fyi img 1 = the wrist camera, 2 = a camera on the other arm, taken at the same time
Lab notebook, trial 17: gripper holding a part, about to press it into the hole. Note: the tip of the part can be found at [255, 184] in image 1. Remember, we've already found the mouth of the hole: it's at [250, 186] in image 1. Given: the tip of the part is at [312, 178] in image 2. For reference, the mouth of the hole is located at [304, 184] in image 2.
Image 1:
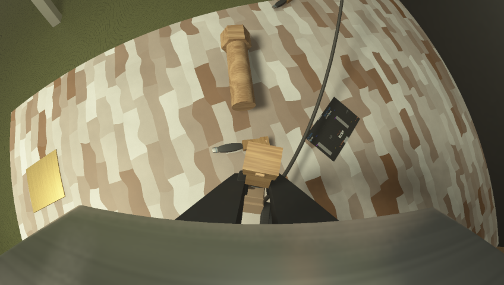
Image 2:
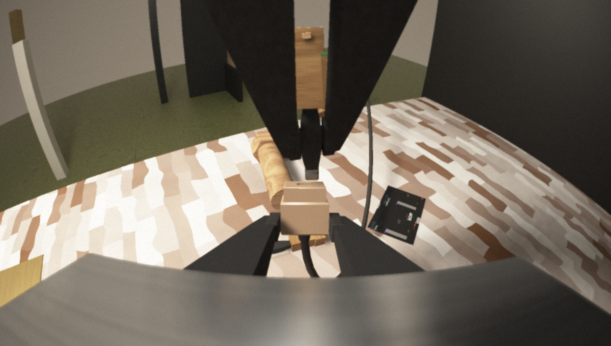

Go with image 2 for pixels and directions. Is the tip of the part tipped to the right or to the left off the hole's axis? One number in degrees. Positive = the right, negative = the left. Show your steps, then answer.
Tip at [312, 178]
50 mm back along its center line: [308, 79]
If it were straight, that would be at [313, 79]
The difference has a component of 4.5 px to the left
At about 2.17 px/mm, that's 4.5 / 2.17 = 2.1 mm
Its rear end leans asin(2.1 / 50) = 2° that way, so its tip points to the right
Answer: 2
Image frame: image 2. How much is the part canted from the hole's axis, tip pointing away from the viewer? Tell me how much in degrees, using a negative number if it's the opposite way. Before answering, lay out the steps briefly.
If it were straight, the part would be seen about 80° from end-on
It's seen about 57° from end-on
Its rear end leans 80 - 57 = 23° toward the viewer, so its tip points away from the viewer
Answer: 23
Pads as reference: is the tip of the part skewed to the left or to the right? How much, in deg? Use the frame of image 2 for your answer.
Left, 2°
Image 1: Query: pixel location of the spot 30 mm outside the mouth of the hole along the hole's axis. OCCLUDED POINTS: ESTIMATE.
[256, 160]
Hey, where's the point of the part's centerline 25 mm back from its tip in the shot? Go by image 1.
[257, 179]
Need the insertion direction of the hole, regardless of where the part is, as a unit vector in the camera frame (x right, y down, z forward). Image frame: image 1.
[-0.12, 0.66, 0.74]
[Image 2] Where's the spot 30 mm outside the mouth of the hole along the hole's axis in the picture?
[305, 124]
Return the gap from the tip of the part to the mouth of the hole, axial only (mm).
2.9 mm
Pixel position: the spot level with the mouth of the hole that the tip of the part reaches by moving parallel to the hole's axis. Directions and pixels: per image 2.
[312, 184]
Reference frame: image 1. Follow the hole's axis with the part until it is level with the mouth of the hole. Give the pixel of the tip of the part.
[255, 187]
